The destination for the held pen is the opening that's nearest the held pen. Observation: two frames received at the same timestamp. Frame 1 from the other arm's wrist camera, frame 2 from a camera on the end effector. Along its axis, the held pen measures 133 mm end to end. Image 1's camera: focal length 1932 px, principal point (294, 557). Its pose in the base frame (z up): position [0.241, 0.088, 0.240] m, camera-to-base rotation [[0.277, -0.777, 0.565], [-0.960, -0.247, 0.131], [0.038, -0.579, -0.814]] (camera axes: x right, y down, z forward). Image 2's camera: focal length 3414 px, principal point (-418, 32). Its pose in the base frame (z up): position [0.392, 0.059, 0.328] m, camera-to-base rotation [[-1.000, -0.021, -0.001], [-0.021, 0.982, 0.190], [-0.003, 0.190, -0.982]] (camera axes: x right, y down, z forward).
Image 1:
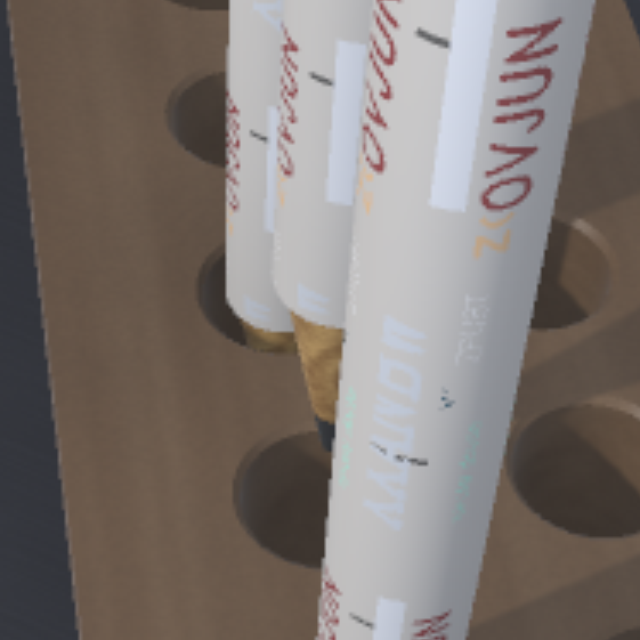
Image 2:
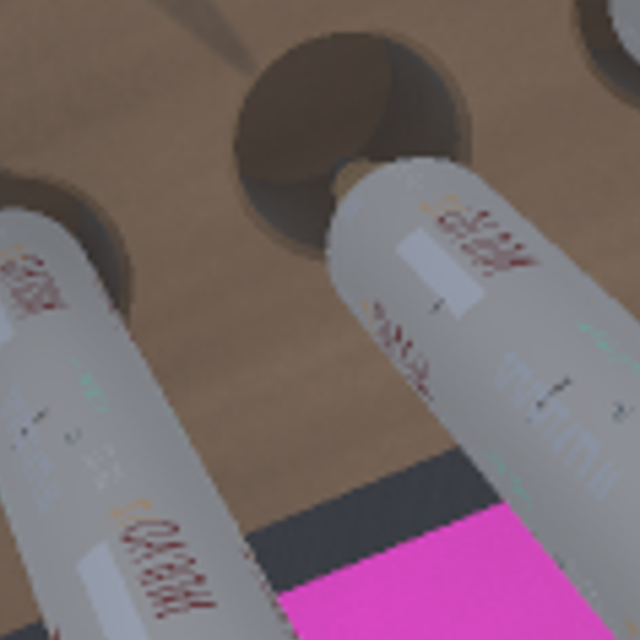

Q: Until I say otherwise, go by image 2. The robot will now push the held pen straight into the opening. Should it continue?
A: Yes. It's lined up and straight, so guide it straight in.
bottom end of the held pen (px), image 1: (328, 446)
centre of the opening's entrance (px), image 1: (326, 493)
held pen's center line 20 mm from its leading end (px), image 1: (342, 283)
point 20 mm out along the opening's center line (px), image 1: (339, 338)
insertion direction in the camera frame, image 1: [-0.04, 0.58, 0.81]
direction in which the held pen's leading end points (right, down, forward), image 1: [-0.04, 0.58, 0.81]
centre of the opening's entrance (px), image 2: (349, 144)
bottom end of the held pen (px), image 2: (342, 166)
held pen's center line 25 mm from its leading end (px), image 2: (435, 265)
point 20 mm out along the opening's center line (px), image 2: (420, 217)
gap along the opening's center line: 4.6 mm
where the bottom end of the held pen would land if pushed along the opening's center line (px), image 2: (327, 150)
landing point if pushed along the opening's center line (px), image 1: (325, 479)
